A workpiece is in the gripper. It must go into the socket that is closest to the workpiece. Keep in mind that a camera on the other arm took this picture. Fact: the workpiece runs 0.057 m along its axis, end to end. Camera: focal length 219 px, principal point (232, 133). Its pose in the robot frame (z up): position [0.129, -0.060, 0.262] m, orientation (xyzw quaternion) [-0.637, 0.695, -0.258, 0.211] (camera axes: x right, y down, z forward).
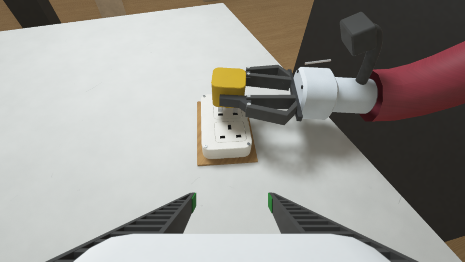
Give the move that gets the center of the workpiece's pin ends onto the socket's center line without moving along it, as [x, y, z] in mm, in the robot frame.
[0.7, 0.9, 0.0]
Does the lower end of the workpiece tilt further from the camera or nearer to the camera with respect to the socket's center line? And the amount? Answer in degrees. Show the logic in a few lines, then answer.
If it were straight, the workpiece would be seen about 46° from end-on
It's seen about 41° from end-on
Its rear end leans 46 - 41 = 5° nearer to the camera, so its lower end points further from the camera
Final answer: further, 5°
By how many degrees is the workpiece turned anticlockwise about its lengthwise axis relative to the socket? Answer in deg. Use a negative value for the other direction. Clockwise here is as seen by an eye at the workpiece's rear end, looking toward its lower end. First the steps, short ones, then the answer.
Across its lower end, its midline runs from (218, 105) to (237, 107)
Matched to the socket, that would run from (218, 106) to (237, 105)
So it's rolled about 8° clockwise
Final answer: -8
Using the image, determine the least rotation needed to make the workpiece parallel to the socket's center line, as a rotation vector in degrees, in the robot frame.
[0, 5, 0]
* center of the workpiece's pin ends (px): (228, 106)
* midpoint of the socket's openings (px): (227, 109)
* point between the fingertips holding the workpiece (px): (220, 88)
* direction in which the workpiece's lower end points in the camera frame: [-0.04, 0.56, 0.83]
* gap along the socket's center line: 7.2 mm
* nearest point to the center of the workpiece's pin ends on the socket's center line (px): (227, 106)
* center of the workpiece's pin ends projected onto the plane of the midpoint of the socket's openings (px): (228, 109)
